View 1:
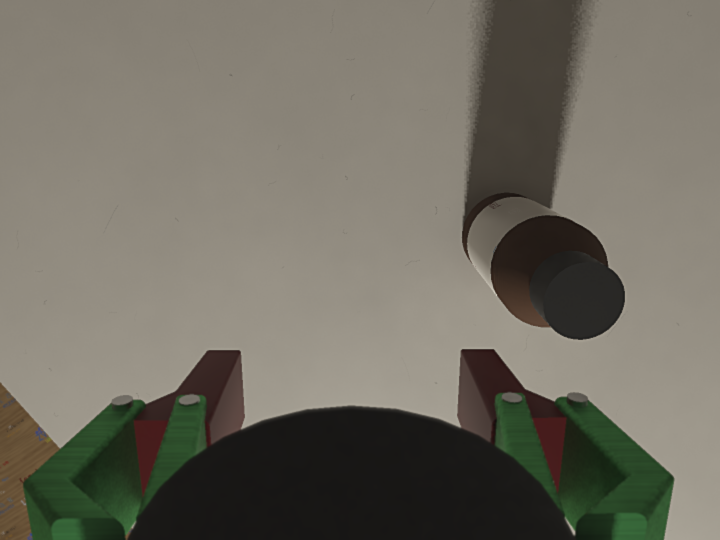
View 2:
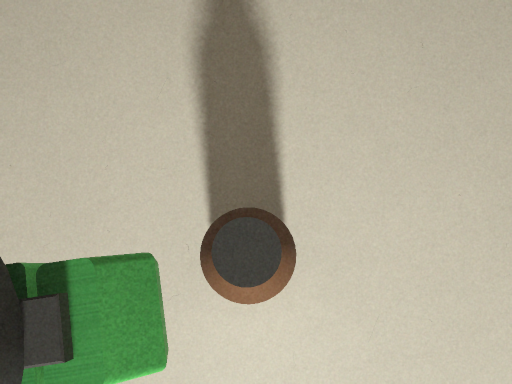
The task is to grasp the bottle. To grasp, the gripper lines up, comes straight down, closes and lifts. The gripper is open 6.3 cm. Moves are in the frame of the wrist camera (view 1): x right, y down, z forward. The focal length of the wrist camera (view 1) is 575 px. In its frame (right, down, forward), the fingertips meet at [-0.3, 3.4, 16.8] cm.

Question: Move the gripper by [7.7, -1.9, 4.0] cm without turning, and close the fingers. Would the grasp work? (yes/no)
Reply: yes
